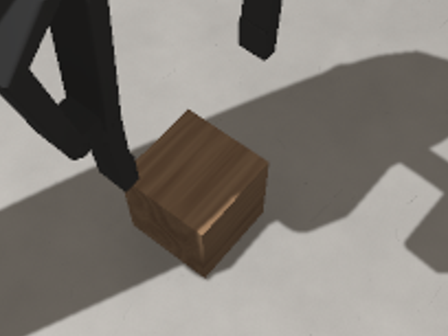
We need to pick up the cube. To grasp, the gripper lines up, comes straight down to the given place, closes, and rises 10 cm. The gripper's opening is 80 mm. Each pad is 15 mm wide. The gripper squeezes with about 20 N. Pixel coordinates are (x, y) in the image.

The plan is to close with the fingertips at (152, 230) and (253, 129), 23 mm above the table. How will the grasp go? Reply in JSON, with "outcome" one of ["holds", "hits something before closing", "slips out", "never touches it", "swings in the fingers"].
{"outcome": "holds"}
